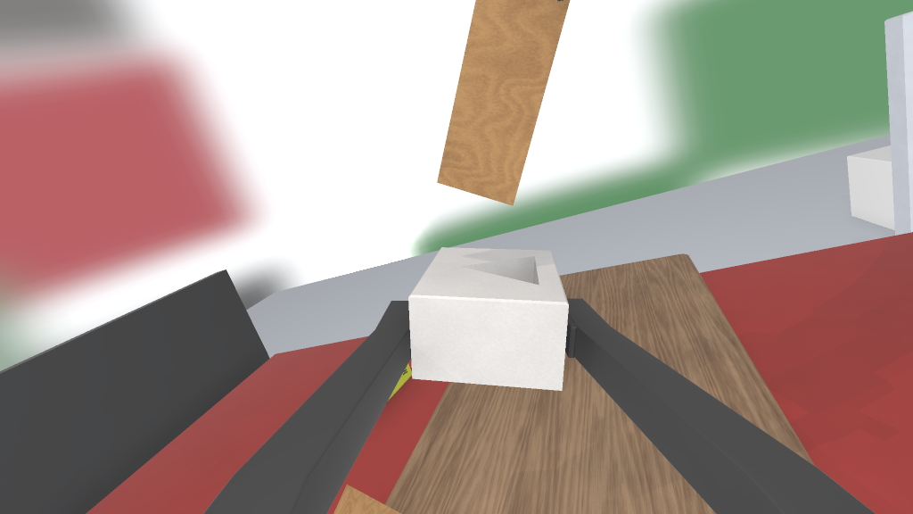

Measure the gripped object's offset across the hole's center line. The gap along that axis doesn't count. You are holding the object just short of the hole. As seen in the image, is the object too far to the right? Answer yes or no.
No
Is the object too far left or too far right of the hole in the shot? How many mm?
Left, 11 mm
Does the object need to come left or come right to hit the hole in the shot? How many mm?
Right, 11 mm
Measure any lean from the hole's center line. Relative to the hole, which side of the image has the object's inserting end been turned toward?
Left
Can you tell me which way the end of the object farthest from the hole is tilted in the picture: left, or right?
Right
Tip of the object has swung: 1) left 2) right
1
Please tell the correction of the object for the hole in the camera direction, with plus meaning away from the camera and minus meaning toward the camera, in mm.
-9 mm
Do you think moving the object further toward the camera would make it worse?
No
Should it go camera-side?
Yes.
